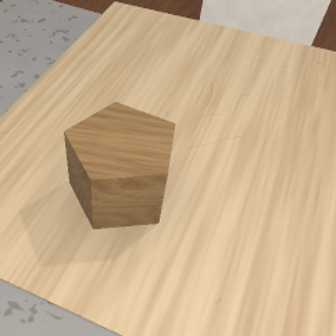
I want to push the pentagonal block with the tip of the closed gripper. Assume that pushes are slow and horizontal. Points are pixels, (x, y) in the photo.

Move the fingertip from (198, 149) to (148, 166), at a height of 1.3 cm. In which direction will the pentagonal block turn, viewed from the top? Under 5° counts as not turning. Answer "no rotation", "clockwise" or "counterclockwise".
no rotation
